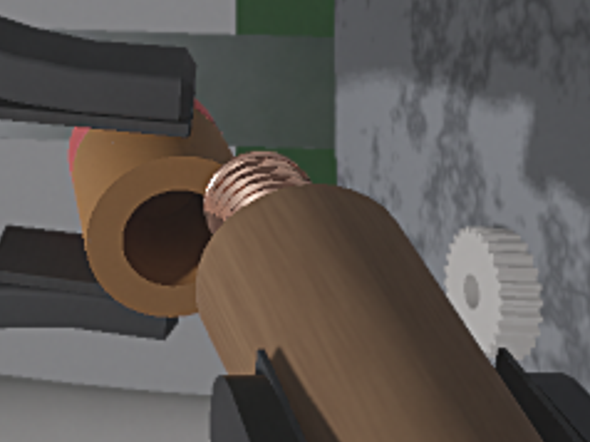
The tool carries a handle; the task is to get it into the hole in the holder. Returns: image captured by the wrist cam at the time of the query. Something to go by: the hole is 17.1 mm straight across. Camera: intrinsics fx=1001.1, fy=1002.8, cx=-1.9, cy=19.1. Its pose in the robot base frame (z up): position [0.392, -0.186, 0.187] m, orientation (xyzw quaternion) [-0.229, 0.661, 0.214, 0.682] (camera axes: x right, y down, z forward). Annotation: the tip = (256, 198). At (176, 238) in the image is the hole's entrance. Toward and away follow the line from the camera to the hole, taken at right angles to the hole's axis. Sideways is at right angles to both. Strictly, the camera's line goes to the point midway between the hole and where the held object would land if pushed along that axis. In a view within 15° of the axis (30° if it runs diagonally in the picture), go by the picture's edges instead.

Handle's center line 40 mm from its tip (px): (355, 373)
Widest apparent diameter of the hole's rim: 109 px
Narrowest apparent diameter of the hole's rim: 95 px
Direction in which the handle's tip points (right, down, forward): [-0.02, -0.30, 0.95]
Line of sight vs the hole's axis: 32°
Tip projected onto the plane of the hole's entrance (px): (239, 169)
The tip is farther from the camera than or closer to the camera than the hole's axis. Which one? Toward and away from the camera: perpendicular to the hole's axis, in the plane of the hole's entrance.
Closer
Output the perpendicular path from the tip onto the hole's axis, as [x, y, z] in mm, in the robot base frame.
[-4.4, 11.3, 8.9]
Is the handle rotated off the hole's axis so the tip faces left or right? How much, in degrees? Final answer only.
0°
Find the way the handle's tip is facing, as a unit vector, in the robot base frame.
[0.94, 0.33, 0.05]
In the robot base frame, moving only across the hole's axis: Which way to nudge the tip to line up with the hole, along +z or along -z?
+z
